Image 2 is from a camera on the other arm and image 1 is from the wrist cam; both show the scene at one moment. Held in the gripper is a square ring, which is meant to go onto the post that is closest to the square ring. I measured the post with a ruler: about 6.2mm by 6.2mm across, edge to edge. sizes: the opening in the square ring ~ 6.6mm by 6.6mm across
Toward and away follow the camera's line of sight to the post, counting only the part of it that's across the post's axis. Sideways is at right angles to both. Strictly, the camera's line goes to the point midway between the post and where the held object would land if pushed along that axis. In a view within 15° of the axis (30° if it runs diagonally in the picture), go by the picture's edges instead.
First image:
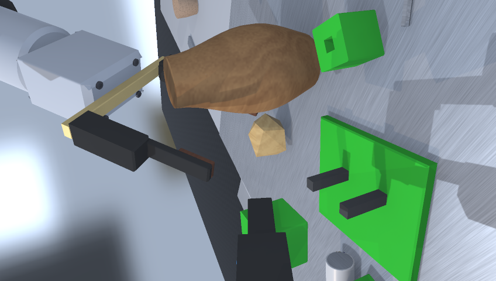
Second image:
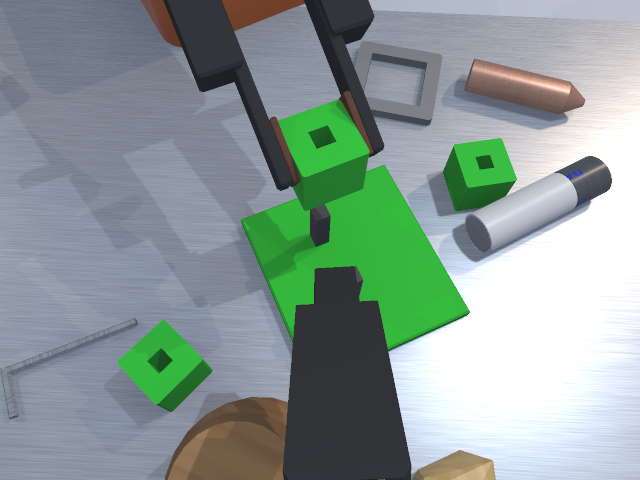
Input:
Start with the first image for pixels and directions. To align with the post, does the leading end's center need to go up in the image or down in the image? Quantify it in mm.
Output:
0 mm
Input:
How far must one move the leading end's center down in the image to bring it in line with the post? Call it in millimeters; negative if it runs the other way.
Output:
0
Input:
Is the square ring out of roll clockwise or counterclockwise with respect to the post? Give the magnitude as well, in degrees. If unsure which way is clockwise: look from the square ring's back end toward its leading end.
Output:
0°
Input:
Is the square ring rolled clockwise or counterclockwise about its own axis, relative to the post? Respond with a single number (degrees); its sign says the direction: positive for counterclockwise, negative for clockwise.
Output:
0
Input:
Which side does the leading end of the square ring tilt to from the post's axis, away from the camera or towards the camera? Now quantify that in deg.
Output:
0°
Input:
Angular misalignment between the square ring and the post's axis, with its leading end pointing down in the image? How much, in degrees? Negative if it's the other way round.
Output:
0
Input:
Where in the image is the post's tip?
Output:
(343, 211)
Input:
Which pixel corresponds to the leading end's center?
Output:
(294, 228)
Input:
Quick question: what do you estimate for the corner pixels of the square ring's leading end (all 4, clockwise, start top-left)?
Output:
(281, 196), (308, 222), (307, 263), (283, 234)
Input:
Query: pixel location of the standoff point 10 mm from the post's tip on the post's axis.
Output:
(326, 217)
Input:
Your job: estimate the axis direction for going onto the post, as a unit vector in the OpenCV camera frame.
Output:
[0.91, -0.22, 0.36]
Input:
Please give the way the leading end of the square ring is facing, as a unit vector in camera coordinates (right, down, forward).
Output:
[0.91, -0.22, 0.36]
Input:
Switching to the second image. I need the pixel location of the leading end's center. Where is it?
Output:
(321, 174)
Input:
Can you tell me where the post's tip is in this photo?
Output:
(320, 212)
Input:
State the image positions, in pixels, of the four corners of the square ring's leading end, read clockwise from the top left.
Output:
(279, 160), (337, 138), (364, 188), (304, 212)
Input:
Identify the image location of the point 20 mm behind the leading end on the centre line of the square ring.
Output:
(322, 140)
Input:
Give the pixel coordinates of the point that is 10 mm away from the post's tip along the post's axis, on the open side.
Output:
(320, 199)
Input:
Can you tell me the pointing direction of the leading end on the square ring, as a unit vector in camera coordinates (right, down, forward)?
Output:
[-0.01, 0.41, 0.91]
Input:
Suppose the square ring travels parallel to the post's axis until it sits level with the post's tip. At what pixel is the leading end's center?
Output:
(320, 212)
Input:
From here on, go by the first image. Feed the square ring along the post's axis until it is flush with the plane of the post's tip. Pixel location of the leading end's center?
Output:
(343, 211)
